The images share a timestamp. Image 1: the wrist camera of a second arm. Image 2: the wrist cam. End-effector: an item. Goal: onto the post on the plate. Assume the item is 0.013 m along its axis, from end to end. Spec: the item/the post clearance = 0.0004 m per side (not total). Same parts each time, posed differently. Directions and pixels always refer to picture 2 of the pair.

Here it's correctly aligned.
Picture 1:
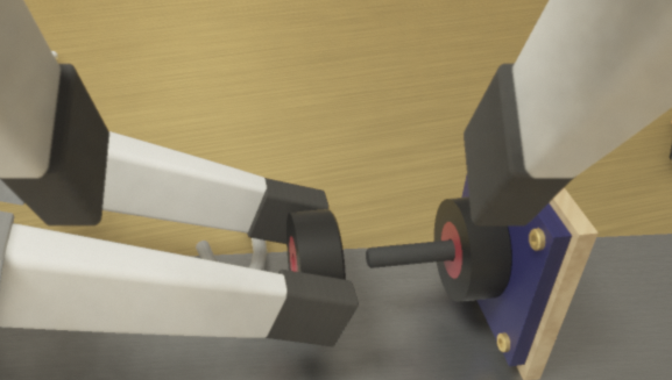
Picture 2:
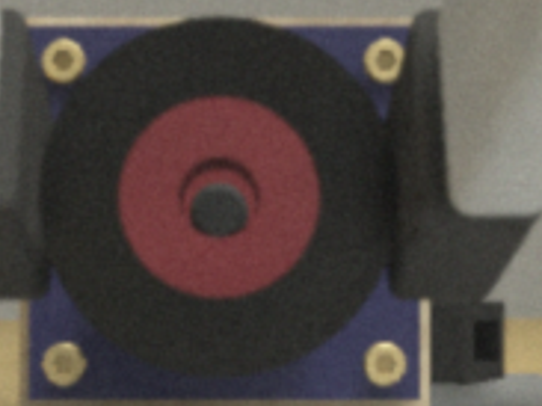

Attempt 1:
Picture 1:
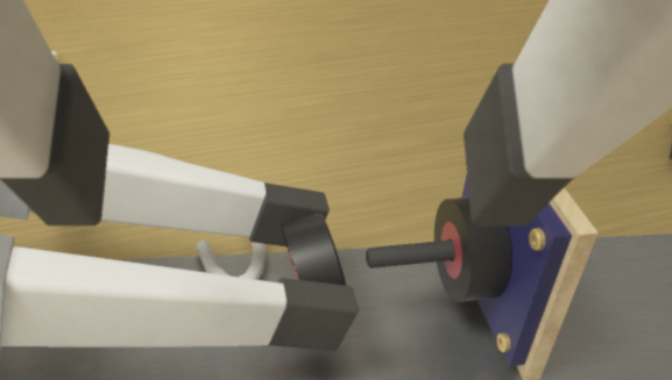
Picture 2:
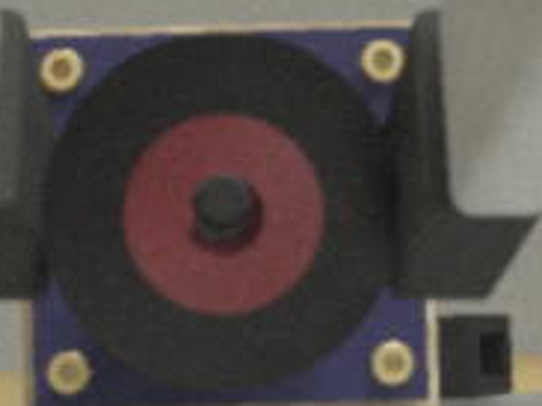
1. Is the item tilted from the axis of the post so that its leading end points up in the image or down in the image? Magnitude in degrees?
up, 11 degrees
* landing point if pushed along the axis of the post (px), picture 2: (214, 213)
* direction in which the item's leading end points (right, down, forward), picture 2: [-0.07, -0.16, 0.98]

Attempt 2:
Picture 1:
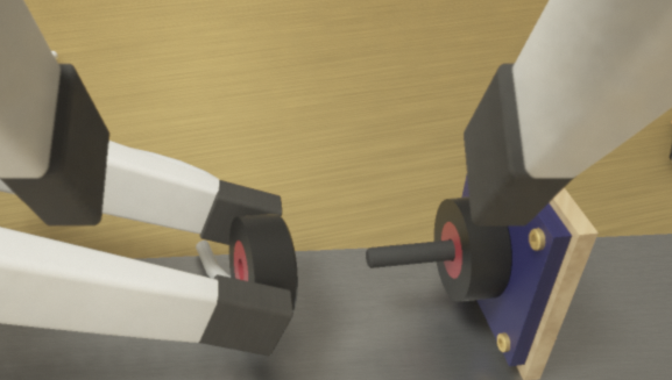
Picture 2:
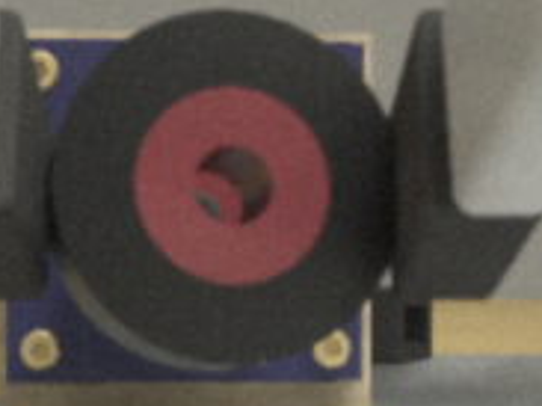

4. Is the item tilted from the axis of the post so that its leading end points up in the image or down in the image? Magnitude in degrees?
down, 7 degrees
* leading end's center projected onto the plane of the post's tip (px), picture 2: (192, 217)
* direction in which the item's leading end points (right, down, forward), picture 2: [-0.20, 0.09, 0.97]

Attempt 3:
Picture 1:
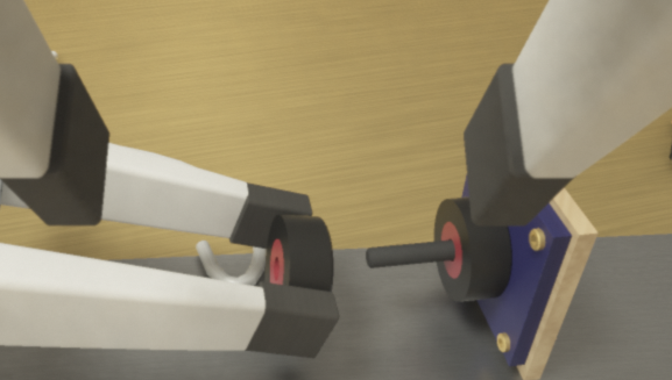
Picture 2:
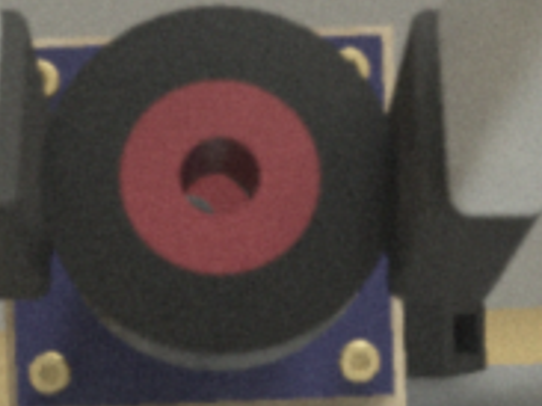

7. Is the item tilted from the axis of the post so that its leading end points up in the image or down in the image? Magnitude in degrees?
down, 10 degrees
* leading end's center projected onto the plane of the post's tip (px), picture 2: (218, 218)
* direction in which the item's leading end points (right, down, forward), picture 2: [-0.01, 0.17, 0.99]

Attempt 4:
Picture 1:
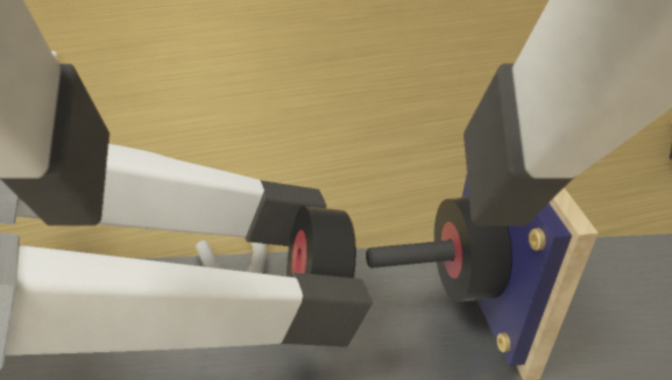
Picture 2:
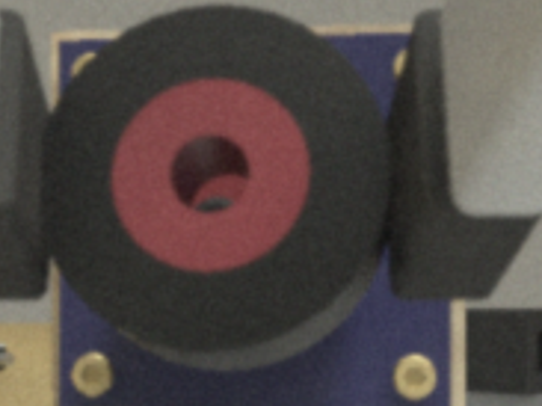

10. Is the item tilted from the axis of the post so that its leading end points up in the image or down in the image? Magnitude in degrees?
down, 12 degrees
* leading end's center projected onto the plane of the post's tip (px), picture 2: (236, 215)
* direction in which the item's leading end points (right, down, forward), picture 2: [0.14, 0.19, 0.97]
